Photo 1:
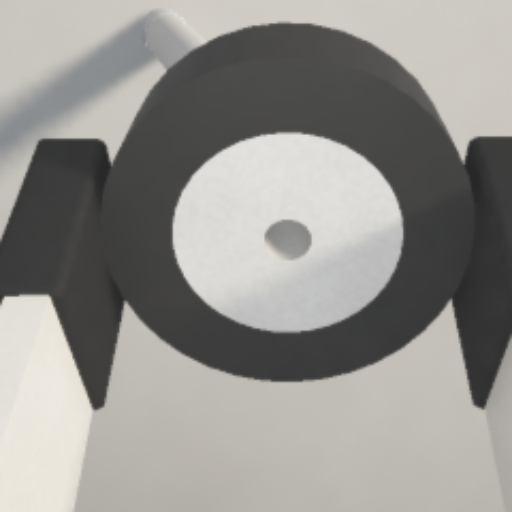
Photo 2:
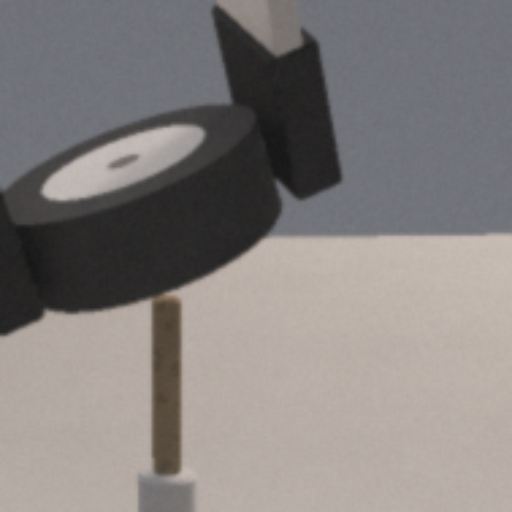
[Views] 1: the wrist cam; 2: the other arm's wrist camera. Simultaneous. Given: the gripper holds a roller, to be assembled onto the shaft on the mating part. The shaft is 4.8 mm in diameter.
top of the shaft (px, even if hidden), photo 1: (282, 157)
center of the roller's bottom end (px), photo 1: (287, 183)
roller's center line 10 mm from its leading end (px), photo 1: (287, 221)
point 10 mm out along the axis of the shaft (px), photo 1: (310, 186)
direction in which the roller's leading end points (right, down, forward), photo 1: [0.00, -0.50, 0.87]
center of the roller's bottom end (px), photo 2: (155, 252)
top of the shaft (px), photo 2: (166, 297)
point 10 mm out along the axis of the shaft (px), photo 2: (166, 231)
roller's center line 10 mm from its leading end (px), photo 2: (132, 189)
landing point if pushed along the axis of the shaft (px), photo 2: (155, 298)
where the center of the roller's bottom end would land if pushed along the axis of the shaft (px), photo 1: (269, 163)
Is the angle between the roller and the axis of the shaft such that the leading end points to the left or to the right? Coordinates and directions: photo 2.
right
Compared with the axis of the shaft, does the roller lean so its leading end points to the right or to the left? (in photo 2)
right
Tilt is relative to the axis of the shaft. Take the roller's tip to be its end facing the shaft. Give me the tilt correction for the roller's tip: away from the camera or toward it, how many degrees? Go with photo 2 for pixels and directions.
Toward the camera, 7.5°
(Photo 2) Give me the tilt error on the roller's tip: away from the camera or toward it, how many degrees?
Away from the camera, 7.5°
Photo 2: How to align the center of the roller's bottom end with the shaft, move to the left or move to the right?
right
